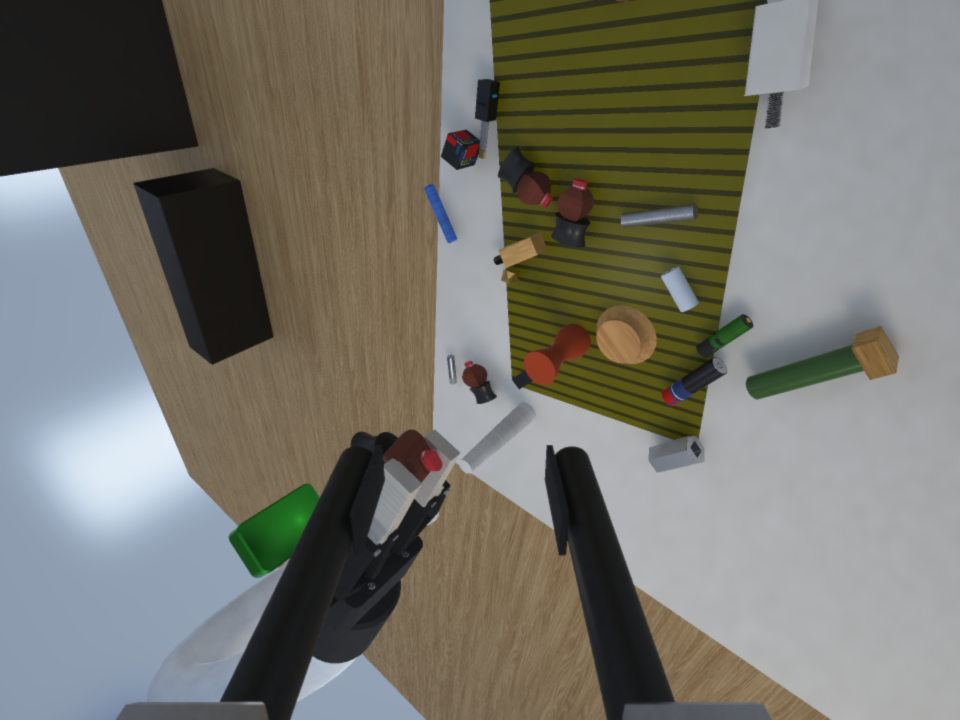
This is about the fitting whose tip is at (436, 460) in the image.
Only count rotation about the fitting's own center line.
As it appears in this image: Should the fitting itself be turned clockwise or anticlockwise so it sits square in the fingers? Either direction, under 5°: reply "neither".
Clockwise

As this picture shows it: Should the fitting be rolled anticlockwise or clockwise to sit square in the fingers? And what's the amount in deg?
Clockwise, 14.4°

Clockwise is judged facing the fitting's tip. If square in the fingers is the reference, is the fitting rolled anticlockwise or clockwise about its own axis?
Anticlockwise
